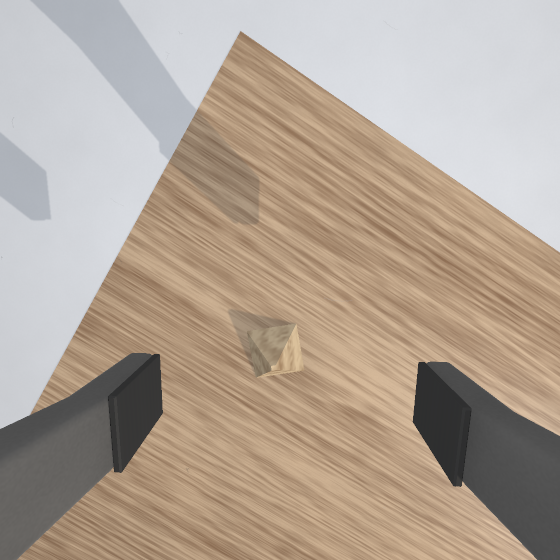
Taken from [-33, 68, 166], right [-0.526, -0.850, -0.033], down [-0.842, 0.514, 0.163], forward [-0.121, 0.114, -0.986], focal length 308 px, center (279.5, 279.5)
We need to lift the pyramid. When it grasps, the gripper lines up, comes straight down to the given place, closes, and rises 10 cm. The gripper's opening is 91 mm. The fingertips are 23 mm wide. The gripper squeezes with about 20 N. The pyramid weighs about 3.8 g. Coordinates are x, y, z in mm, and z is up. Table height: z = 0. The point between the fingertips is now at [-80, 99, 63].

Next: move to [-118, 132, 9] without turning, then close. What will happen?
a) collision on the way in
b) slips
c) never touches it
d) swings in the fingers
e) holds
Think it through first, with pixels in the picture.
Open fingertips: [192, 417] and [353, 423]
Their height above the table: 9 mm
Way in: clear.
Between the pads: nothing. They close 16 mm to the side of it.
Answer: c
